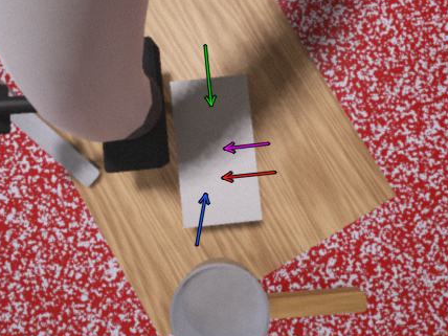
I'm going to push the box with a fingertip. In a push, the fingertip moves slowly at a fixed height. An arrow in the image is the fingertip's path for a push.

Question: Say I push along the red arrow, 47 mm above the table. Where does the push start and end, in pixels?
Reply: From [275, 172] to [223, 177]

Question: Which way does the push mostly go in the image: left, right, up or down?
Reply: left

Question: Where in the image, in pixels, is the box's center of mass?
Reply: [216, 148]

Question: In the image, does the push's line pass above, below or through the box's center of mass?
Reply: Below it

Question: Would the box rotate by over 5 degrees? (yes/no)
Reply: yes
